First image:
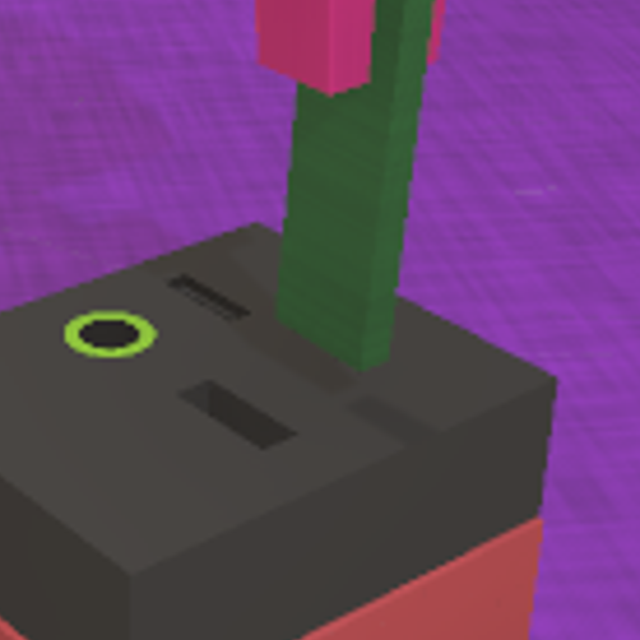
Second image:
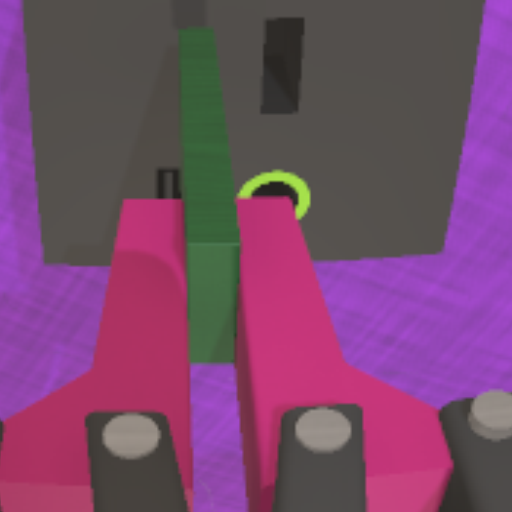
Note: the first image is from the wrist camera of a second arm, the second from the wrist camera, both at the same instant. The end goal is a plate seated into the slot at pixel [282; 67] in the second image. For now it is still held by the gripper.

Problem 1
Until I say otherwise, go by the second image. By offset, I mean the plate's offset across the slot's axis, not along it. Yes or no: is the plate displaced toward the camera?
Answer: Yes
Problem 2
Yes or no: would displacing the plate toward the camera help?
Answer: No
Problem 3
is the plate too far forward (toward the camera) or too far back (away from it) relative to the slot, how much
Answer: too far forward, 5.1 mm
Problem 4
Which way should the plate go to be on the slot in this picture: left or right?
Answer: right
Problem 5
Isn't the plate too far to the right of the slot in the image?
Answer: No
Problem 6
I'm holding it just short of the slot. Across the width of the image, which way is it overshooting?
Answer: To the left.
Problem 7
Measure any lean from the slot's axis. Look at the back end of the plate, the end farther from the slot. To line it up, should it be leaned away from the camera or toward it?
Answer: Away
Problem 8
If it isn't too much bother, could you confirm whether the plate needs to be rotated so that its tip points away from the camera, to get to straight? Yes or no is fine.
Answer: No
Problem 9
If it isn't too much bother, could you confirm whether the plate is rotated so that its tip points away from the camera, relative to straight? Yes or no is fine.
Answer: Yes
